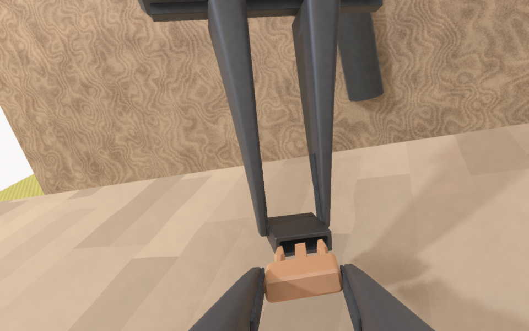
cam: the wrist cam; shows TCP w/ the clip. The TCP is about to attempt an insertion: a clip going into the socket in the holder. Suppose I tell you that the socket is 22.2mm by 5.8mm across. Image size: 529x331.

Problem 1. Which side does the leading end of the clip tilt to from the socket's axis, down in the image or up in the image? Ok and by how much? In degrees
down, 3.6°

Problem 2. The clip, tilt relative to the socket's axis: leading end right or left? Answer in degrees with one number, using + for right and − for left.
13.5

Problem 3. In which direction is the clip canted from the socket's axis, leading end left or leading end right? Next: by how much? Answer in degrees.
right, 13.5°

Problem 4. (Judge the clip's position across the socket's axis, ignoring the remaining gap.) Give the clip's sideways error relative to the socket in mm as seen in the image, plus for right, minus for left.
-4 mm

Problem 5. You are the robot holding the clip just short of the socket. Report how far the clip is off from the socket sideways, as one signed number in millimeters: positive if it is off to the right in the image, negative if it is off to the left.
-4 mm

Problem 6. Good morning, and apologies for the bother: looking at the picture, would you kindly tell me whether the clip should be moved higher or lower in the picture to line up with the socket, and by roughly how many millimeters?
Lower, by 2 mm

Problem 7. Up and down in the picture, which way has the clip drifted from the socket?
Up

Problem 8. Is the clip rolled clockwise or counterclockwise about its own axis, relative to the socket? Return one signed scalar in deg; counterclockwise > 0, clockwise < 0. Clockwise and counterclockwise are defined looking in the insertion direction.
6.8

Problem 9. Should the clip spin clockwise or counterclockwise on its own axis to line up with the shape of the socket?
clockwise

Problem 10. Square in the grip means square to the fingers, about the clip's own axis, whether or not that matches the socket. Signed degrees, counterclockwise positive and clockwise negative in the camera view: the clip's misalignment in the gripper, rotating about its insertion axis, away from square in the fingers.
7.5°

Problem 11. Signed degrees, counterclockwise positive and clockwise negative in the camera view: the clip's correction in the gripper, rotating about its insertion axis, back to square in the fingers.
-7.5°

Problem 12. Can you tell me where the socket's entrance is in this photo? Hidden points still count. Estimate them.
[304, 244]

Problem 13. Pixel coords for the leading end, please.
[300, 248]

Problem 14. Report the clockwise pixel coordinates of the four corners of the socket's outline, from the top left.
[279, 241], [327, 235], [328, 247], [280, 254]

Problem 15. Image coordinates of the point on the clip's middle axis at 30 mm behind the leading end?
[302, 275]

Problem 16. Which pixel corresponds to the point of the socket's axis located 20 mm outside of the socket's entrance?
[317, 262]

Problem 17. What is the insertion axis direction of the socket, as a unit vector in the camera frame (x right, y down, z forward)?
[-0.16, -0.16, 0.97]

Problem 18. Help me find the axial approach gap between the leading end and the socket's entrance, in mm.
9 mm

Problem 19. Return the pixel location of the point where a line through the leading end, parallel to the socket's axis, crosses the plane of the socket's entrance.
[296, 241]

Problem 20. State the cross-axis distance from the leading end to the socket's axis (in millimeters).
4 mm
